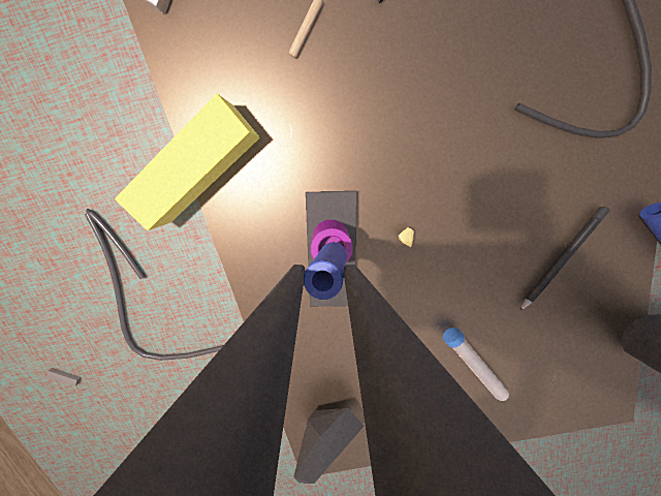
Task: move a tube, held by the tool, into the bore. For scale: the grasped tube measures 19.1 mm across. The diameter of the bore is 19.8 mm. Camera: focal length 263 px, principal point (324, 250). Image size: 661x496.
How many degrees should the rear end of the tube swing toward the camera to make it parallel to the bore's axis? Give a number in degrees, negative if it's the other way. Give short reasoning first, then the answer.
Tip at (333, 255)
50 mm back along its center line: (326, 272)
If it were straight, that would be at (336, 283)
The difference has a component of 11.7 px toward the camera
At about 1.73 px/mm, that's 11.7 / 1.73 = 6.8 mm
Its rear end leans asin(6.8 / 50) = 8° that way, so its tip points away from the camera
So: -8
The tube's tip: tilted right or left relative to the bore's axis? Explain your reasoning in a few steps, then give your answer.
Tip at (333, 255)
50 mm back along its center line: (326, 272)
If it were straight, that would be at (336, 283)
The difference has a component of 9.2 px left
At about 1.87 px/mm, that's 9.2 / 1.87 = 4.9 mm
Its rear end leans asin(4.9 / 50) = 6° that way, so its tip points right
So: right
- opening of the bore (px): (331, 249)
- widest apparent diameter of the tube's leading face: 27 px
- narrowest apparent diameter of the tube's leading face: 26 px
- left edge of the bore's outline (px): (318, 250)
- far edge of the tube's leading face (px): (334, 268)
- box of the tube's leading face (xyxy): [320, 242, 346, 267]
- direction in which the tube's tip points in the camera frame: [0.11, -0.17, 0.98]
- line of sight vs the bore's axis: 17°
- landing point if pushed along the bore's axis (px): (333, 250)
